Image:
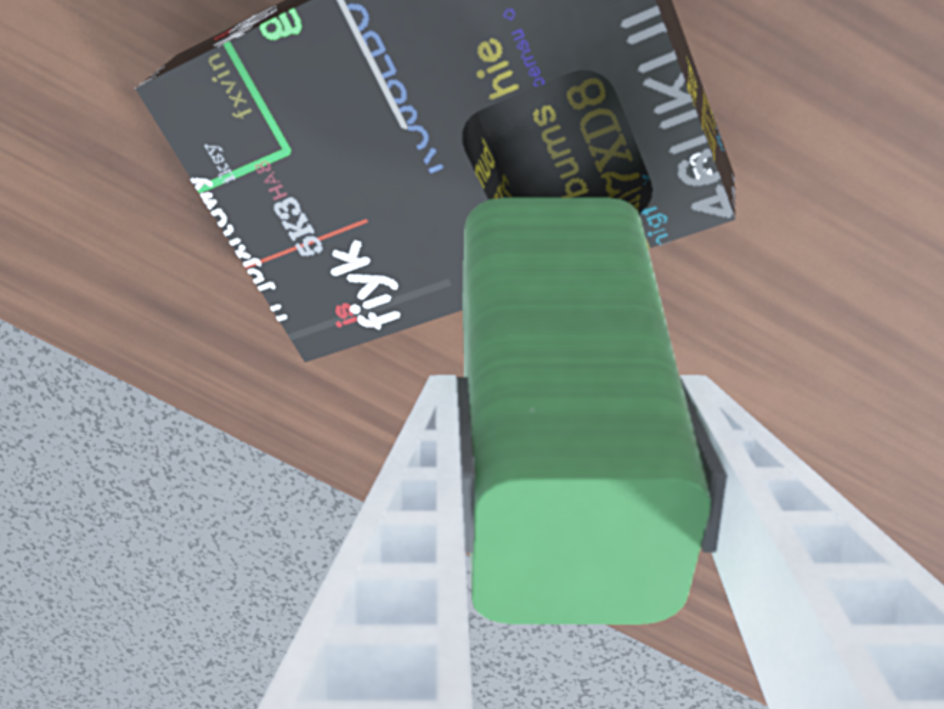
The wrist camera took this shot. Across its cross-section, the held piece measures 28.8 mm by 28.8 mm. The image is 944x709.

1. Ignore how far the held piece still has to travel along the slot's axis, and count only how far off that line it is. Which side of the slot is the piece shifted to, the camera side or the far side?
The far side, 7.6 mm.
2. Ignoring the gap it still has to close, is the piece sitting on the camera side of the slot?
No
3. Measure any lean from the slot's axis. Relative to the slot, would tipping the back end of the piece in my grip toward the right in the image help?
No
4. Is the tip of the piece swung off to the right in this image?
No.
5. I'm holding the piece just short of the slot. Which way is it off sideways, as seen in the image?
Right.
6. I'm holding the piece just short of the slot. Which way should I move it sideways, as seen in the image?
Left.
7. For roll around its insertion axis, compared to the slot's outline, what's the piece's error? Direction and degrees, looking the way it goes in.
Clockwise 27°
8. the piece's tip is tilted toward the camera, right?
yes
